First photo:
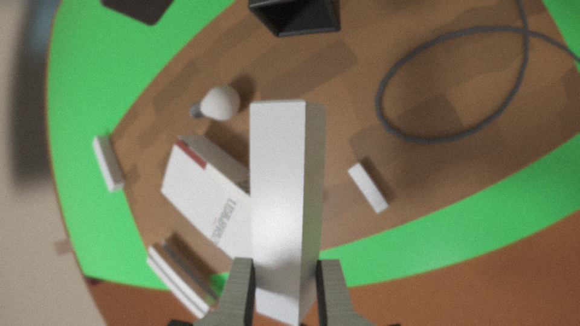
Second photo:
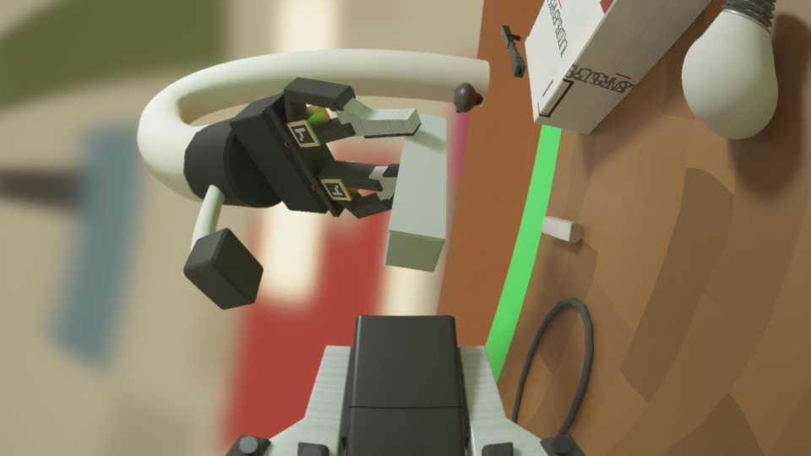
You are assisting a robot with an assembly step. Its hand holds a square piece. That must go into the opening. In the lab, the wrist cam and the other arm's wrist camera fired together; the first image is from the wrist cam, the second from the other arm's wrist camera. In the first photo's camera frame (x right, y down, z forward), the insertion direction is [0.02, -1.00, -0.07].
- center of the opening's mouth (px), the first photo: (298, 19)
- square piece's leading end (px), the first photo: (290, 102)
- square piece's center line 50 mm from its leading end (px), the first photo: (288, 240)
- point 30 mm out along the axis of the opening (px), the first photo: (296, 99)
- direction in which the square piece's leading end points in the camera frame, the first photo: [0.02, -0.99, -0.16]
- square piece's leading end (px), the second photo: (412, 254)
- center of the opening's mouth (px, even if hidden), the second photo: (405, 337)
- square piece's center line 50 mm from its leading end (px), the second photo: (421, 168)
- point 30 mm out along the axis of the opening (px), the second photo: (405, 260)
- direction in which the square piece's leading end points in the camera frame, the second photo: [-0.09, 0.72, -0.68]
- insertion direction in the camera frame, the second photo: [0.00, 0.71, -0.70]
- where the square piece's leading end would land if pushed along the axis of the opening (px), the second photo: (413, 332)
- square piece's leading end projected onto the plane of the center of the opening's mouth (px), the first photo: (292, 23)
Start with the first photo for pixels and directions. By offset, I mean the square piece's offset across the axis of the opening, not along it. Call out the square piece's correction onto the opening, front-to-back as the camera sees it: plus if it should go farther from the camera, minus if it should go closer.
-3.2 mm
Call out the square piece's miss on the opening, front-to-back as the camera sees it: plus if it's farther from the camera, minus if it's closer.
+3.2 mm
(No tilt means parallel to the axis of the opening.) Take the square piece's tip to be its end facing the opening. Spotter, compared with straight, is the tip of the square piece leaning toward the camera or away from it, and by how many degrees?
Toward the camera, 5°
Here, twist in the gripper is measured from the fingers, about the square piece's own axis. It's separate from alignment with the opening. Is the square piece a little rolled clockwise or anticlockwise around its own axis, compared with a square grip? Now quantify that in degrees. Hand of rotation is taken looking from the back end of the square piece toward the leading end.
anticlockwise, 27 degrees
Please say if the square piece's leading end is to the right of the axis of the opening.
no
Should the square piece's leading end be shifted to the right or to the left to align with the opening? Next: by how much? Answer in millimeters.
right, 2.1 mm
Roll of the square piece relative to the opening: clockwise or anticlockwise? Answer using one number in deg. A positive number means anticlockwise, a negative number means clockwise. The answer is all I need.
8
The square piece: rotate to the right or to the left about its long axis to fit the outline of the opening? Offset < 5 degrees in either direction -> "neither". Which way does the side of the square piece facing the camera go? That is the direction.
right
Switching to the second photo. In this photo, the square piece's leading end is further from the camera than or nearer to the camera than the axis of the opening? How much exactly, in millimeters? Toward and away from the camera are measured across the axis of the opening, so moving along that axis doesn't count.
nearer, 2.9 mm
